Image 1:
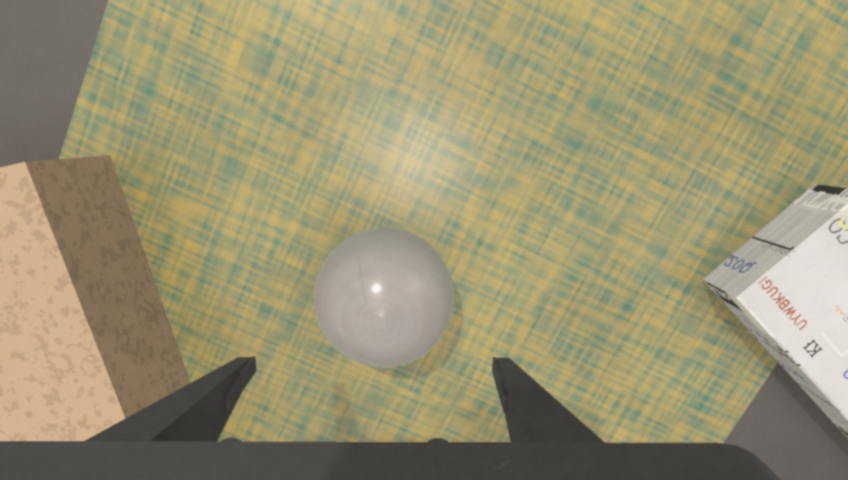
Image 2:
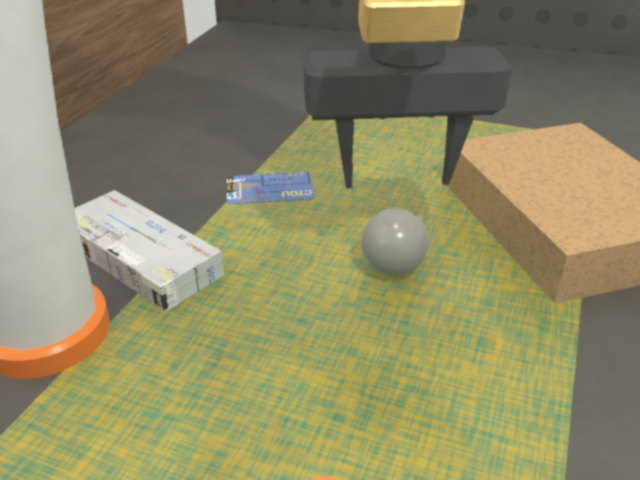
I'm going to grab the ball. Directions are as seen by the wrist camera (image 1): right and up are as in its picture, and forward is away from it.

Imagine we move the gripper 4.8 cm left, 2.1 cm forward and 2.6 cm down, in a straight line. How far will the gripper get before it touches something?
All the way

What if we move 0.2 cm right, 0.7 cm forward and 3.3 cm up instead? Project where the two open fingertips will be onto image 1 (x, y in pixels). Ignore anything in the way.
(271, 252) and (496, 253)

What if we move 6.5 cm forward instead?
(307, 325) and (471, 326)

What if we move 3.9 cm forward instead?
(291, 337) and (477, 338)
